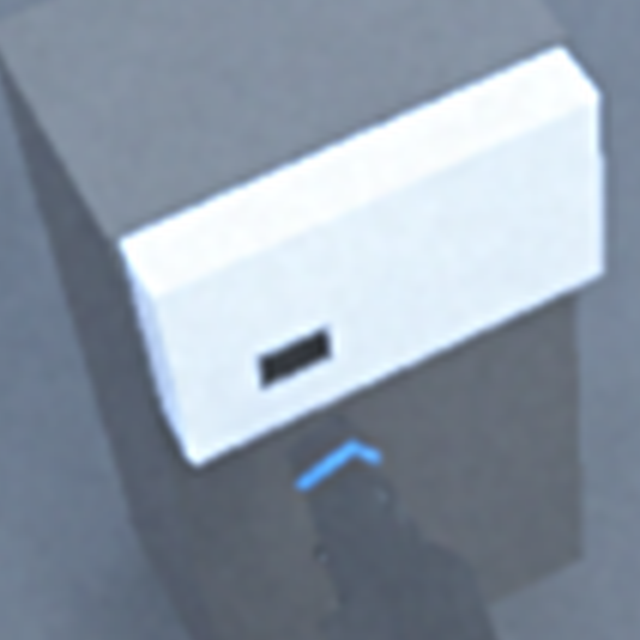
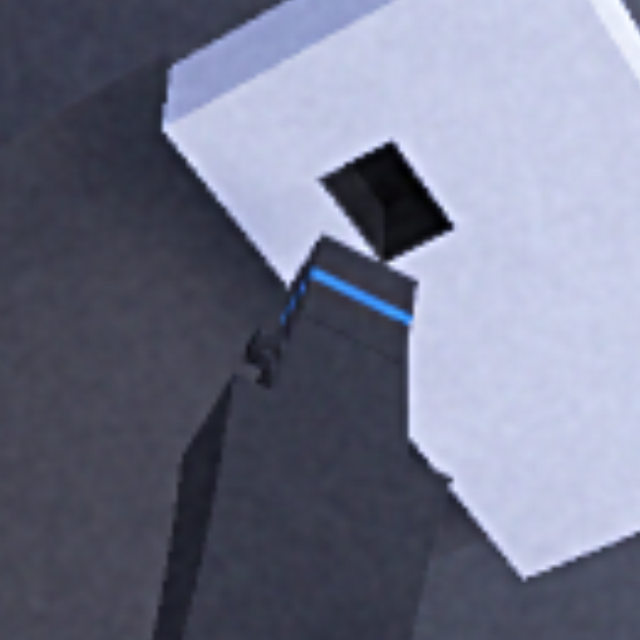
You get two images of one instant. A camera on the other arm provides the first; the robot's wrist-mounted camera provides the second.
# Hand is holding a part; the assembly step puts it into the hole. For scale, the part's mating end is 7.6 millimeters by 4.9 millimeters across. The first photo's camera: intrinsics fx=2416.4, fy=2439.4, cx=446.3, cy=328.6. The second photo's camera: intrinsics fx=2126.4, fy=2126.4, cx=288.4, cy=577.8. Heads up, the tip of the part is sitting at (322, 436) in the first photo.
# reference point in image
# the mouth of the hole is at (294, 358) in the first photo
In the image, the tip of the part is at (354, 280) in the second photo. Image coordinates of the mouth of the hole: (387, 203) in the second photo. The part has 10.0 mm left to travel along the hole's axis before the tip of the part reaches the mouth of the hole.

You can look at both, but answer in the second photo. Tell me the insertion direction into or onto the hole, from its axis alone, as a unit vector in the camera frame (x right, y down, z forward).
[0.04, -0.71, 0.70]
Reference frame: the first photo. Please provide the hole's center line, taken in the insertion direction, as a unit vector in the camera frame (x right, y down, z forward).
[-0.47, -0.69, 0.55]
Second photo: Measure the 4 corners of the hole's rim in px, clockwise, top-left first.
(321, 179), (391, 142), (452, 227), (383, 261)
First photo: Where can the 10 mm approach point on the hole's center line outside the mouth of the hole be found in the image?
(334, 421)
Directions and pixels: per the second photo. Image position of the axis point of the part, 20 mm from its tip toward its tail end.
(317, 461)
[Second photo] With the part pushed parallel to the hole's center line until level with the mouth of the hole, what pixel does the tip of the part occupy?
(356, 196)
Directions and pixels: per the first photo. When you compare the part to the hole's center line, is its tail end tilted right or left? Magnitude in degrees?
5.8° left
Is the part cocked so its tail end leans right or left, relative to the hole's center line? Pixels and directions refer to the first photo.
Left
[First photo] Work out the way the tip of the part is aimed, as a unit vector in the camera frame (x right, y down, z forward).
[-0.39, -0.75, 0.53]
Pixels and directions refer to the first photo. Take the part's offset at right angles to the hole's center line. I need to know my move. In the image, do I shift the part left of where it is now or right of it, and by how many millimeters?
Right of it, 2.0 mm
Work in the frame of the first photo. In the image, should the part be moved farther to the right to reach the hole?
Yes
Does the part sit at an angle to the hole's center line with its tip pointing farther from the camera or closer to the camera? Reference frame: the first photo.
Closer
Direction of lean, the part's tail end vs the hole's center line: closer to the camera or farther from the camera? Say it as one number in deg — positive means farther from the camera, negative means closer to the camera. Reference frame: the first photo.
2.1
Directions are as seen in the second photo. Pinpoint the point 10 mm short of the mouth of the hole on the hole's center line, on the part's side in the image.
(386, 287)
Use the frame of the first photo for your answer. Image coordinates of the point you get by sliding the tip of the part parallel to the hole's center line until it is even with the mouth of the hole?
(282, 372)
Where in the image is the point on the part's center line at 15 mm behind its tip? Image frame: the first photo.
(373, 547)
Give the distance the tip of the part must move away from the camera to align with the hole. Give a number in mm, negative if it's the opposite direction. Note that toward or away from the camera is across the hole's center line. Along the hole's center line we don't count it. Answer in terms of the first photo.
-1.2
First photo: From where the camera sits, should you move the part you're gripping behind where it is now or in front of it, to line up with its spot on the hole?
In front
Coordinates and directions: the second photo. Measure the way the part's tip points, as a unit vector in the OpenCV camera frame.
[0.14, -0.67, 0.73]
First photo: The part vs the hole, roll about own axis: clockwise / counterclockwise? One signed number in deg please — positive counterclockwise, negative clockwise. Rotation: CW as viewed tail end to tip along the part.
30.4
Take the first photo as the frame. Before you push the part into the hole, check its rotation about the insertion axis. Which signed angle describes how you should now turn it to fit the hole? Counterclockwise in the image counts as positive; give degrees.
-30.4°
